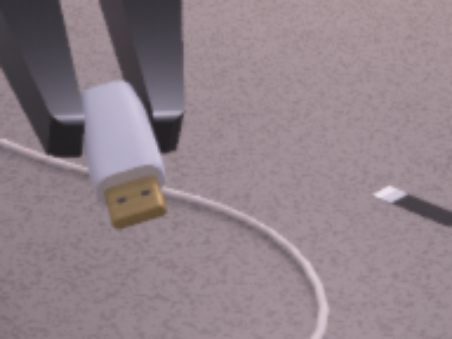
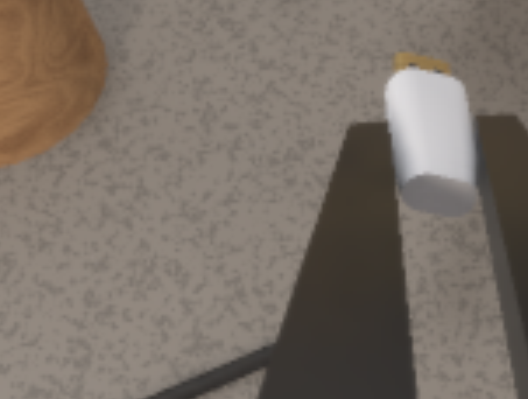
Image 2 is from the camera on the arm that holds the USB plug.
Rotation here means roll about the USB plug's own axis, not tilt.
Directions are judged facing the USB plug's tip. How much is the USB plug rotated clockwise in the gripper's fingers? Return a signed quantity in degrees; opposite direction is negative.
-19
